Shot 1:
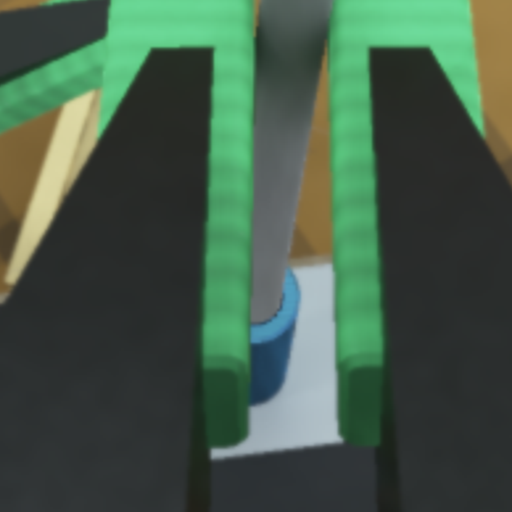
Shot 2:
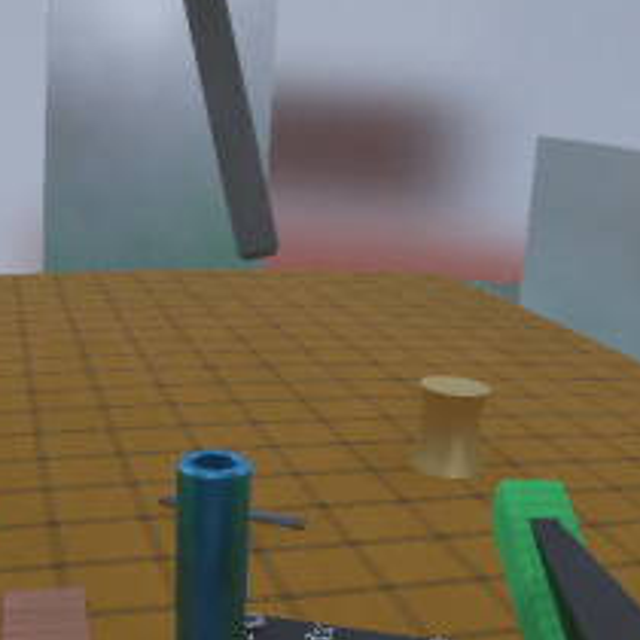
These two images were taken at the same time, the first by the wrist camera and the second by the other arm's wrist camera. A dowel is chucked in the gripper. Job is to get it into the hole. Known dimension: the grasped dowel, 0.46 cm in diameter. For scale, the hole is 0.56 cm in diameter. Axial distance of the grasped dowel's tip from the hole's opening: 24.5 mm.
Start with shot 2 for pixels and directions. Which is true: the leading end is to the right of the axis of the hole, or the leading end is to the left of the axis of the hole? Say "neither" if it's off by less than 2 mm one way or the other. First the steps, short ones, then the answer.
Leading end at (260, 258), hole at (214, 461)
Gap along the axis ≈ 24.5 mm
Pushed straight in, it lands at (249, 468)
Its miss has a component of 35.7 px to the right
Scale that way ≈ 8.53 px/mm
Offset = 35.7 / 8.53 = 4.2 mm
Final answer: right
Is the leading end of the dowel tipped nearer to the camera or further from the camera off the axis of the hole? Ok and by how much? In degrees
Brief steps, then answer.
If it were straight, the dowel would be seen about 81° from end-on
It's seen about 90° from end-on
Its rear end leans 90 - 81 = 9° further from the camera, so its leading end points nearer to the camera
Final answer: 9° nearer
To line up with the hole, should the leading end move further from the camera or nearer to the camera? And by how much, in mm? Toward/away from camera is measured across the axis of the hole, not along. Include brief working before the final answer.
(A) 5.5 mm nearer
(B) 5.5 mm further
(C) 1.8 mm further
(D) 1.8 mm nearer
Leading end at (260, 258), hole at (214, 461)
Gap along the axis ≈ 24.5 mm
Pushed straight in, it lands at (249, 468)
Its miss has a component of 5.5 px nearer to the camera
Scale that way ≈ 3.0 px/mm
Offset = 5.5 / 3.0 = 1.8 mm
Final answer: C
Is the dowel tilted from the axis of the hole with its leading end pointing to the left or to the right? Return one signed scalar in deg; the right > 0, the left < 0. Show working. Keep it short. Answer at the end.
Leading end at (260, 258)
20 mm back along its center line: (222, 83)
If it were straight, that would be at (270, 76)
The difference has a component of 47.6 px to the left
At about 9.39 px/mm, that's 47.6 / 9.39 = 5.1 mm
Its rear end leans asin(5.1 / 20) = 15° that way, so its leading end points to the right
Final answer: 15
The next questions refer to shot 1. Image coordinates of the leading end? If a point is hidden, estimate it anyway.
(252, 301)
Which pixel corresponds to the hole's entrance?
(254, 296)
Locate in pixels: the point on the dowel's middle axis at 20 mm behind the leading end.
(270, 181)
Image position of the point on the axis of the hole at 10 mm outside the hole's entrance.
(254, 277)
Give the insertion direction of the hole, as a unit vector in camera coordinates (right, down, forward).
[-0.09, 0.26, 0.96]
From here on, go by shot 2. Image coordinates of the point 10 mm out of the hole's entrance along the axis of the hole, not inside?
(217, 379)
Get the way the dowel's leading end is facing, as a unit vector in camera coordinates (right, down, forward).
[0.20, 0.94, 0.29]
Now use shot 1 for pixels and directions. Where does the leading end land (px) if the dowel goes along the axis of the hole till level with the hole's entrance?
(250, 343)
